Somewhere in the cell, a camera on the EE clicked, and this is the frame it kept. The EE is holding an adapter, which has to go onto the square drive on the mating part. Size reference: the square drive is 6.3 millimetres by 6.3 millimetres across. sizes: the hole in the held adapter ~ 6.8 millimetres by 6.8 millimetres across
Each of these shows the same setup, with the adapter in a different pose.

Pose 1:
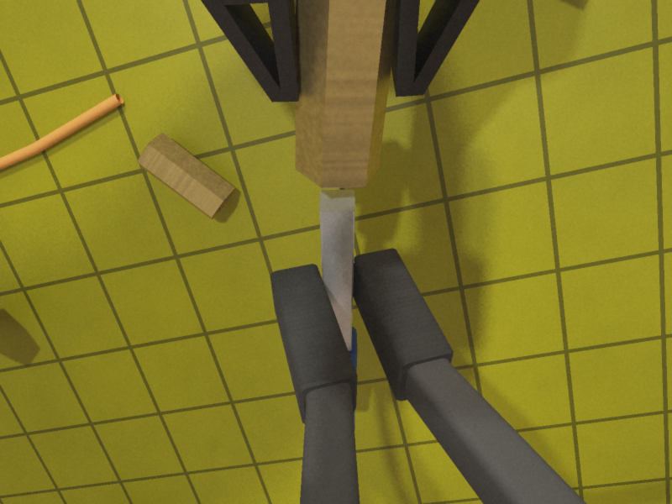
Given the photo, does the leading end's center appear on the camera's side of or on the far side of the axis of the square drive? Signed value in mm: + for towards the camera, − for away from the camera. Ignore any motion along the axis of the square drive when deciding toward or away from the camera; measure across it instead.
-1.5
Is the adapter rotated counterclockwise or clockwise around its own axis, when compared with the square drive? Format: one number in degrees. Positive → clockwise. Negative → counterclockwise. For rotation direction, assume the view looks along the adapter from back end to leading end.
-9
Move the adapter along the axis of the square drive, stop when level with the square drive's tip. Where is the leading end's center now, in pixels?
(337, 195)
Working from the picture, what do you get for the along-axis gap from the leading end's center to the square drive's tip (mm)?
5.7

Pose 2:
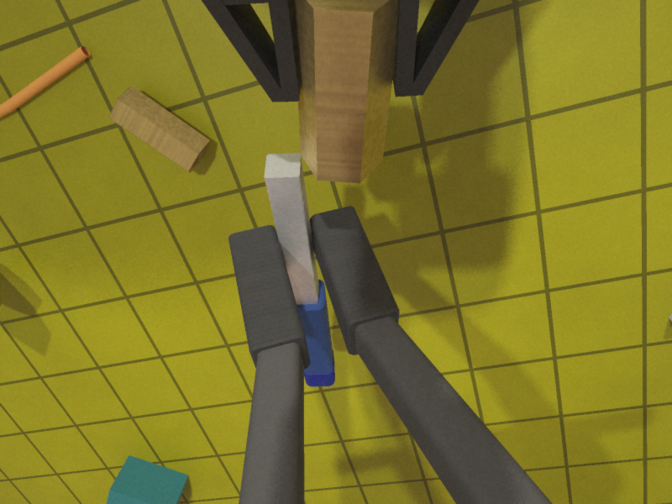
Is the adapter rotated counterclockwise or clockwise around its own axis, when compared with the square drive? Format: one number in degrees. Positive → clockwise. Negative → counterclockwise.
5
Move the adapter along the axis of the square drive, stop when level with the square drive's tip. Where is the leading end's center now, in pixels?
(341, 160)
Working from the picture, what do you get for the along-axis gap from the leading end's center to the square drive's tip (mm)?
0.6

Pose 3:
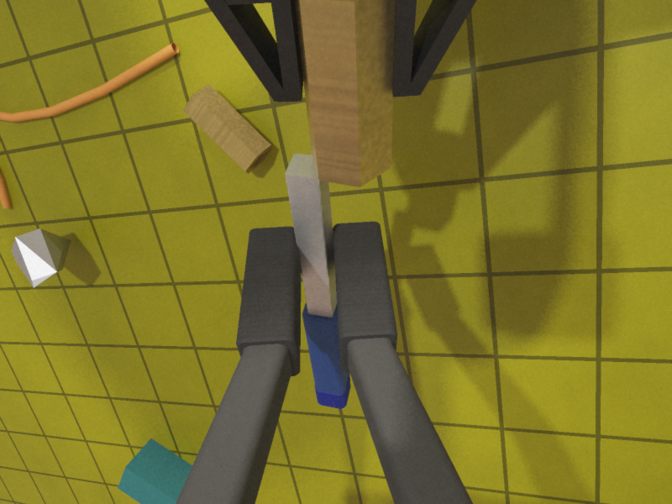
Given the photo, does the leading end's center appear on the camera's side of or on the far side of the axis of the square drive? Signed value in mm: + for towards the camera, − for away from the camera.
0.8
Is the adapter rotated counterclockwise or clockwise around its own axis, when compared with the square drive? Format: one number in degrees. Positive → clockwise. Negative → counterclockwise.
6
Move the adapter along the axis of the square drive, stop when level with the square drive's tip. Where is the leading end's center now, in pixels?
(350, 165)
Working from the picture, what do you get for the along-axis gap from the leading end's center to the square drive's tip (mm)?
0.5

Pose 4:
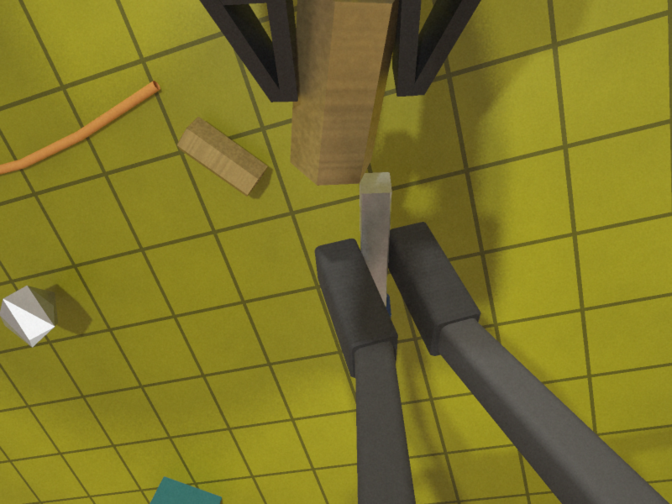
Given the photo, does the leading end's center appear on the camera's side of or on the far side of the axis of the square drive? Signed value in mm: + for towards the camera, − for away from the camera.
6.9
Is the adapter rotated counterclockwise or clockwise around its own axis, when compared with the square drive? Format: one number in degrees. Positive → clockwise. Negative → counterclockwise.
-11
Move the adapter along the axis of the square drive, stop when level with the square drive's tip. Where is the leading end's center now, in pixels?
(334, 207)
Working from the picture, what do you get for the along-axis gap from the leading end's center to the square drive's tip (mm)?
11.1

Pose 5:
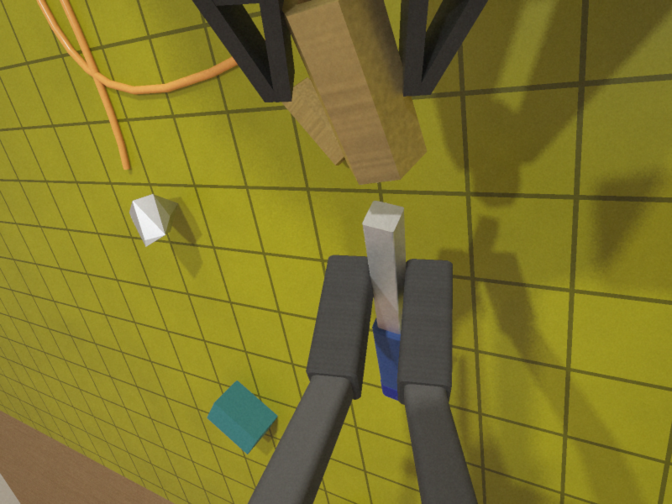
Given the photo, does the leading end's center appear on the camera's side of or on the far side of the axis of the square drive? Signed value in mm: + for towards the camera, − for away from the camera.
-3.7
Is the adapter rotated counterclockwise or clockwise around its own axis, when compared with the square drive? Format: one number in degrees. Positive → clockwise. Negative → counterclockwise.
-12
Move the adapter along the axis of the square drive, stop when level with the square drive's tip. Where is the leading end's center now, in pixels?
(389, 200)
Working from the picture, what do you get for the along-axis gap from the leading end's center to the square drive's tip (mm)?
11.0

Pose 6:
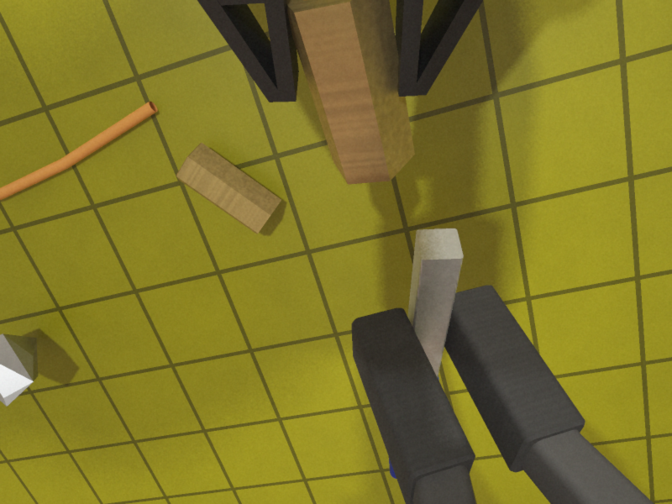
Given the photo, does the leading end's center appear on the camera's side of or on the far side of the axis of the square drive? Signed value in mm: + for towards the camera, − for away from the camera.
-18.3
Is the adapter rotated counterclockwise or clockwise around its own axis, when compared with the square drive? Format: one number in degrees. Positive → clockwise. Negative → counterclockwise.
10
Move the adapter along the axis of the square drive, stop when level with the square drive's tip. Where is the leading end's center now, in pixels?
(373, 166)
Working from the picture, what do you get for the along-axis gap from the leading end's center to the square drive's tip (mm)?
1.5

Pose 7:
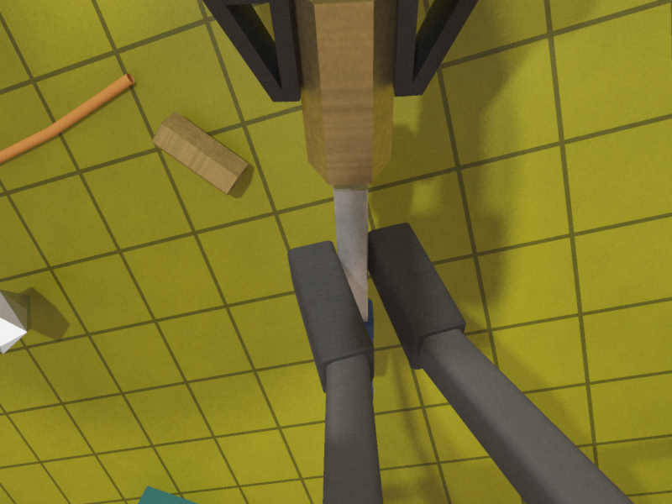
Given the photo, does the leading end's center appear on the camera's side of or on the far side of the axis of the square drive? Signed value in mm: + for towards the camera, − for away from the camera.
0.0
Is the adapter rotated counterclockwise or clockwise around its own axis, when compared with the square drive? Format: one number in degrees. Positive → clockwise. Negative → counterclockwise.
0
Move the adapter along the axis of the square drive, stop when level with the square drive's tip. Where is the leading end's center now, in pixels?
(350, 179)
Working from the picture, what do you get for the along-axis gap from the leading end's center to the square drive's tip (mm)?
4.2

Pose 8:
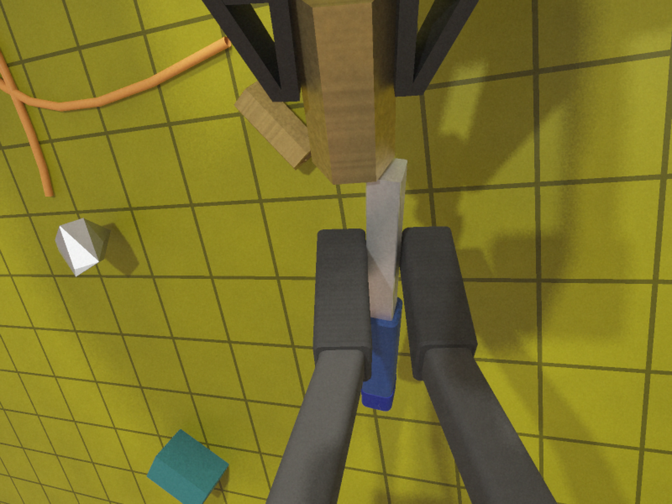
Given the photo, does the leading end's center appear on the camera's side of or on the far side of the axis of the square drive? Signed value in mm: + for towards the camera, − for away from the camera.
-1.9
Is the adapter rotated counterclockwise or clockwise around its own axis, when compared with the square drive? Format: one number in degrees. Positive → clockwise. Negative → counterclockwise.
-16
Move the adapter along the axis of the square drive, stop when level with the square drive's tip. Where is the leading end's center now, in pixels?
(353, 162)
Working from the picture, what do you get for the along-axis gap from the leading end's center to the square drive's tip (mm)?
0.4
